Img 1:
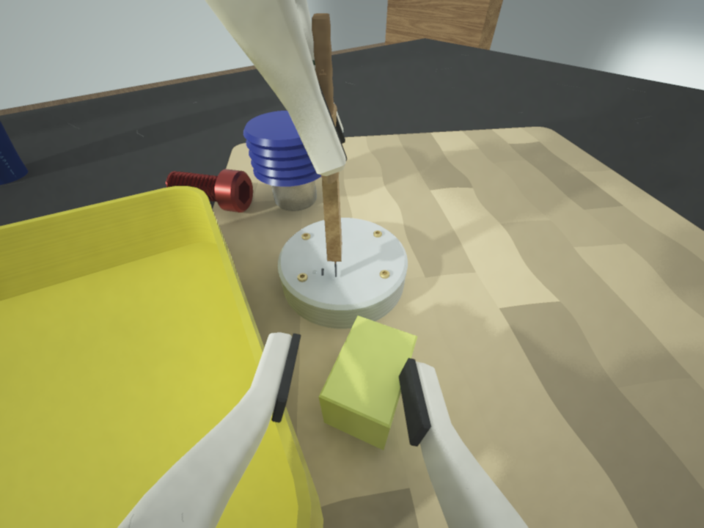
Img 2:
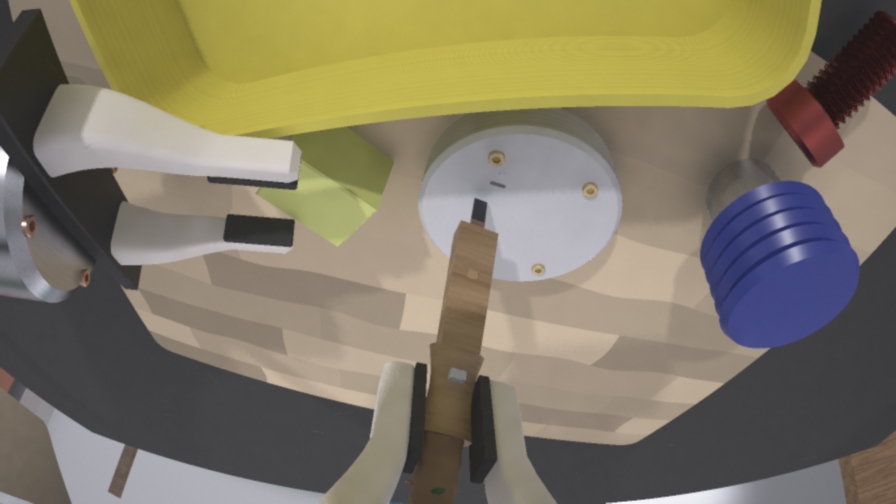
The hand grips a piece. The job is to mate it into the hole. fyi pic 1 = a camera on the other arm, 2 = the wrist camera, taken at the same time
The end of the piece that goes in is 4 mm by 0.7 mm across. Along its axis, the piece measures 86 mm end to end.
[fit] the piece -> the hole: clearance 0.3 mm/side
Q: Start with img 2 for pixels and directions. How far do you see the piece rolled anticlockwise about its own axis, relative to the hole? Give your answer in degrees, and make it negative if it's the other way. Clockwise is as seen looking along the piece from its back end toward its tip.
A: -3
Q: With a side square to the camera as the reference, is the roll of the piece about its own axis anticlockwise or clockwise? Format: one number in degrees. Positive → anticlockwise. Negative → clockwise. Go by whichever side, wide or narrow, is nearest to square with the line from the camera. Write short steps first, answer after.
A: Across its tip, its midline runs from [474, 198] to [487, 203]
Square to the camera, that would run from [473, 199] to [487, 201]
So it's rolled about 15° clockwise
=> -15
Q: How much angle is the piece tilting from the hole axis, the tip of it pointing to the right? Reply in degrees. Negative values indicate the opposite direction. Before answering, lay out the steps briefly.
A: Tip at [480, 200]
50 mm back along its center line: [455, 361]
If it were straight, that would be at [463, 363]
The difference has a component of 8.0 px to the left
At about 4.99 px/mm, that's 8.0 / 4.99 = 1.6 mm
Its back end leans asin(1.6 / 50) = 2° that way, so its tip points to the right
=> 2
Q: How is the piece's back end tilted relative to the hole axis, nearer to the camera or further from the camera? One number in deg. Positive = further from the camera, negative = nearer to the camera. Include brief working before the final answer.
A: If it were straight, the piece would be seen about 40° from end-on
It's seen about 40° from end-on
Its back end leans 40 - 40 = 0°
=> 0
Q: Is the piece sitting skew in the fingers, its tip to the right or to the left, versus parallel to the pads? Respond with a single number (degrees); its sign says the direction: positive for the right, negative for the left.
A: 4
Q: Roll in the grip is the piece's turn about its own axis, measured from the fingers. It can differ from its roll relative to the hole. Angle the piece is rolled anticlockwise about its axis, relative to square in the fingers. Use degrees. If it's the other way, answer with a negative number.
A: -3
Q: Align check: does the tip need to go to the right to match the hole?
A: yes
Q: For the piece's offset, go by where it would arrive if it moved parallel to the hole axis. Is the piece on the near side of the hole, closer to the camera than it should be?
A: No
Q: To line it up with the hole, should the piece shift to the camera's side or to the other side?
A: the camera's side
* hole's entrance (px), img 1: [322, 271]
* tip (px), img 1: [336, 273]
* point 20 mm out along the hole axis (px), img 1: [318, 236]
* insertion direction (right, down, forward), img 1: [0.00, 0.70, 0.72]
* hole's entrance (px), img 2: [497, 184]
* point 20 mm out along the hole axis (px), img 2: [494, 237]
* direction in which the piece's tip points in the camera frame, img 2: [0.15, -0.72, 0.68]
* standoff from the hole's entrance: 1.4 mm
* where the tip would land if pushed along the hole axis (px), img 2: [481, 197]
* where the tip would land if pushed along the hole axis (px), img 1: [336, 276]
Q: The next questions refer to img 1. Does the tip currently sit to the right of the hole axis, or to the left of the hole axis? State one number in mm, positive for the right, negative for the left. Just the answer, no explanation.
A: 5.8
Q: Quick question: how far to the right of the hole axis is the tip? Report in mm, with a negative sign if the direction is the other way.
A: 5.8
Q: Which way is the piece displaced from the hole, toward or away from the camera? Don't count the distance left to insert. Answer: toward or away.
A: toward
